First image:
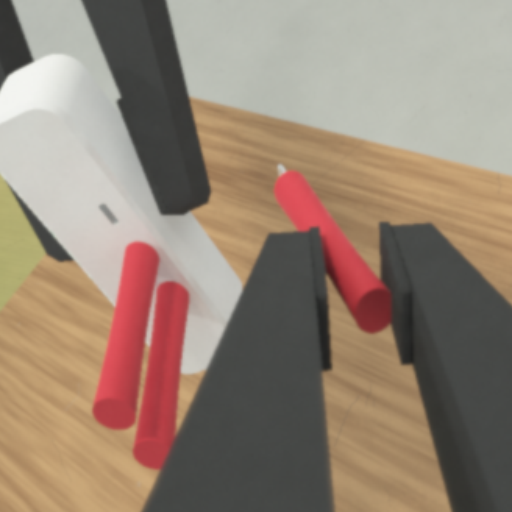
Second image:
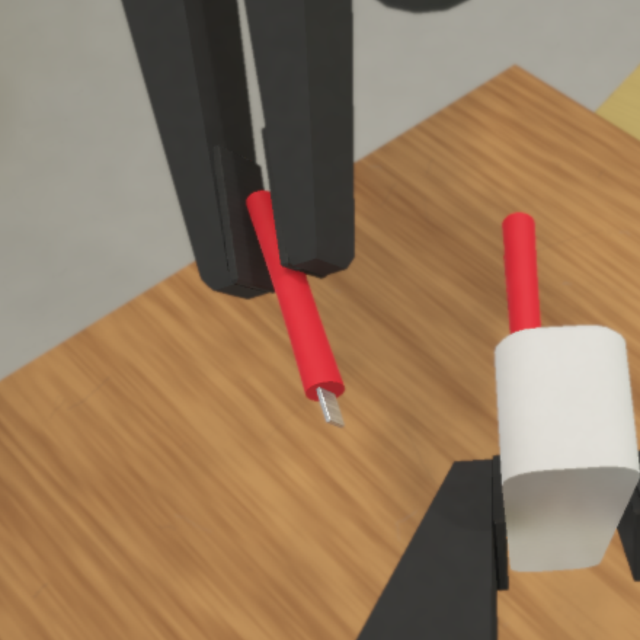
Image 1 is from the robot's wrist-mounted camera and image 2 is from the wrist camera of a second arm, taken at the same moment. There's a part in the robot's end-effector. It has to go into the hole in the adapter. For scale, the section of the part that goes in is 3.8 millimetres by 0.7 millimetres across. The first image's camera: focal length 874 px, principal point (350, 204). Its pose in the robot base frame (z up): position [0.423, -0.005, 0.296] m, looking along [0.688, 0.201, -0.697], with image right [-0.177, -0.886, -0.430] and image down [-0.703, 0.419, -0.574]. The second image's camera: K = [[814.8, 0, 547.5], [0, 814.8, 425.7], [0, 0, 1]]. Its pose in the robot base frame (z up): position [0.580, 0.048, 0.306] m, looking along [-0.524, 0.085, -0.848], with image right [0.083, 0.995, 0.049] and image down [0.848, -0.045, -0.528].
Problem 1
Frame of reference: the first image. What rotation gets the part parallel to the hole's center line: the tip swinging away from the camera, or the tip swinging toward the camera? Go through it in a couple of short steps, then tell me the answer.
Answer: Tip at (281, 175)
30 mm back along its center line: (351, 276)
If it were straight, that would be at (285, 307)
The difference has a component of 30.5 px toward the camera
At about 6.31 px/mm, that's 30.5 / 6.31 = 4.8 mm
Its rear end leans asin(4.8 / 30) = 9° that way, so its tip points away from the camera
=> toward

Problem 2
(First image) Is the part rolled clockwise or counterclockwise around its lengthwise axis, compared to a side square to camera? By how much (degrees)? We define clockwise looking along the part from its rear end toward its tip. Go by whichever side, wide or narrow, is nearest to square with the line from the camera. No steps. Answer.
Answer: clockwise, 22 deg

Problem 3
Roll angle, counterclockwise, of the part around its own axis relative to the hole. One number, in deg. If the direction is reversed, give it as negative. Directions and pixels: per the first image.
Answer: -20

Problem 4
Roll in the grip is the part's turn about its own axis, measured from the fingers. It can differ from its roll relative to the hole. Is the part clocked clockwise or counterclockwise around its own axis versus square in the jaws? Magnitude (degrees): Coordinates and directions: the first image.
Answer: counterclockwise, 5 deg

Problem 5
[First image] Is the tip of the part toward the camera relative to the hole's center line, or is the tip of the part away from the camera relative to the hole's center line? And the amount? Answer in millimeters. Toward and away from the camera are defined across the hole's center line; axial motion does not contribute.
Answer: toward, 10.9 mm

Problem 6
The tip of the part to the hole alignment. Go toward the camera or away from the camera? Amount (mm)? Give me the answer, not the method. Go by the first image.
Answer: away, 10.9 mm

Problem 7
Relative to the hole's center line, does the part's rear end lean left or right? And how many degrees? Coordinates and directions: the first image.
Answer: right, 14 deg

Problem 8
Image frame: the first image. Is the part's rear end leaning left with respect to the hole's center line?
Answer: no
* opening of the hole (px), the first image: (109, 214)
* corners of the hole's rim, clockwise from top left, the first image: (97, 206), (104, 202), (120, 223), (113, 226)
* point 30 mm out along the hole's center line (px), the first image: (75, 353)
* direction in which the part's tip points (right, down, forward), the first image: [-0.35, -0.44, 0.83]
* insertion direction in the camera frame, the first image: [-0.08, -0.57, 0.82]
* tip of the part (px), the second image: (335, 424)
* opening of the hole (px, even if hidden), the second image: (532, 399)
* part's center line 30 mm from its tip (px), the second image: (279, 246)
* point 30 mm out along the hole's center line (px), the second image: (519, 204)
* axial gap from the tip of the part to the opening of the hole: 0.4 mm
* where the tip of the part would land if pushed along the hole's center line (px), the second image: (335, 427)
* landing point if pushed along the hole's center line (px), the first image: (281, 174)
